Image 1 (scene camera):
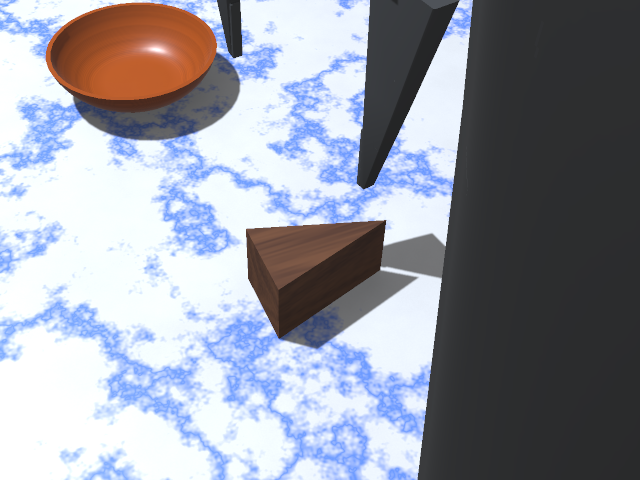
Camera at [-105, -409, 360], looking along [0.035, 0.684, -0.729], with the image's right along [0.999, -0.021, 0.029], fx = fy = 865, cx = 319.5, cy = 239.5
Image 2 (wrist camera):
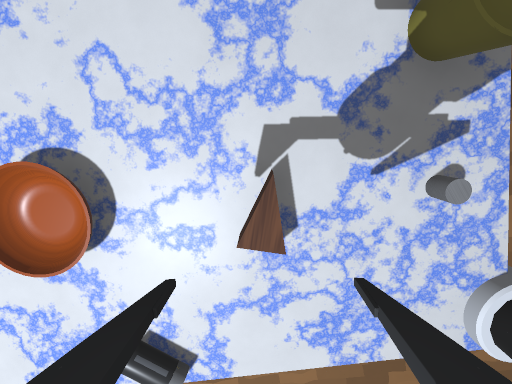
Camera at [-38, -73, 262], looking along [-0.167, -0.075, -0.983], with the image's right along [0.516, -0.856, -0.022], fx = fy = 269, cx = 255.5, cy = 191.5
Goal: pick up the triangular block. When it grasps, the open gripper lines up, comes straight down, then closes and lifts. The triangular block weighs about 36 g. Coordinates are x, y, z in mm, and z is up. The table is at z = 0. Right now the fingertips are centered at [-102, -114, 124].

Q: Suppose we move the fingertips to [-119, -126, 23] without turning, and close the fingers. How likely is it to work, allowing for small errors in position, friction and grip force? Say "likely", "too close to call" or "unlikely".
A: too close to call
